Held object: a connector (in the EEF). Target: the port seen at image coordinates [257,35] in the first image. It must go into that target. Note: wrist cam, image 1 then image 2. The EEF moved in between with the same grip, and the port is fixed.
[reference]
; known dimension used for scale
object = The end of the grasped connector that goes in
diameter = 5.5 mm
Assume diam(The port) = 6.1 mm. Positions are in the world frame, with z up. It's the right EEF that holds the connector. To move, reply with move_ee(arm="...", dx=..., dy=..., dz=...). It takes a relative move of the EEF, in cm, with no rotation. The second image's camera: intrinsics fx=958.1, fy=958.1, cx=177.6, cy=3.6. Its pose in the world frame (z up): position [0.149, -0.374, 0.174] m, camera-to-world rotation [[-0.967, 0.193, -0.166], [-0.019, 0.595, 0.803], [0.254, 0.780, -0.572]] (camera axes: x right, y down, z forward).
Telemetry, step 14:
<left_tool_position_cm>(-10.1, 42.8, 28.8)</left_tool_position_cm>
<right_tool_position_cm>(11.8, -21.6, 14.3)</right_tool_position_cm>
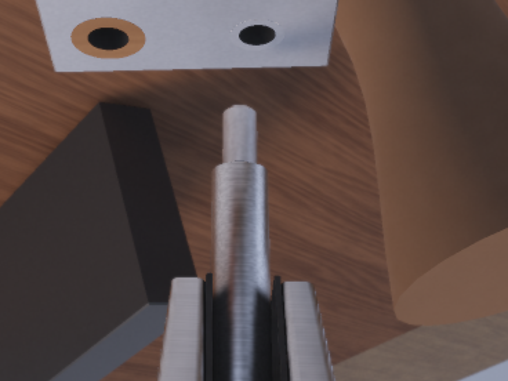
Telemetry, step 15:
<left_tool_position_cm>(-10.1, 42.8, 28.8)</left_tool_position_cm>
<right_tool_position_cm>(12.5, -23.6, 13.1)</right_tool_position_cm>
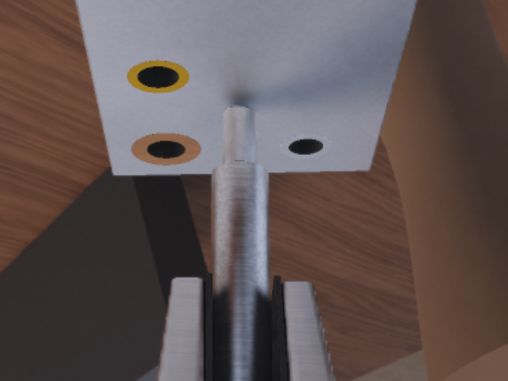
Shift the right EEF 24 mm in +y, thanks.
move_ee(arm="right", dx=0.0, dy=2.4, dz=0.0)
